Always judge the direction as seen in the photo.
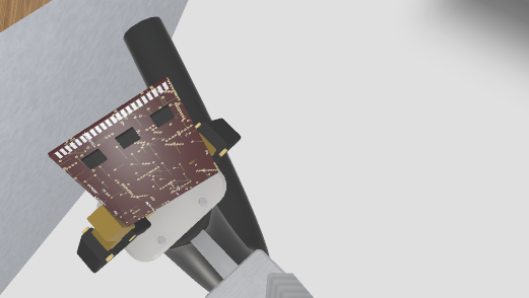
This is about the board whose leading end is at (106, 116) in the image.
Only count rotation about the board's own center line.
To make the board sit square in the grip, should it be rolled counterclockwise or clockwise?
Counterclockwise
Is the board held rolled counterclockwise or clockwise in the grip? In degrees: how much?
Clockwise, 13°
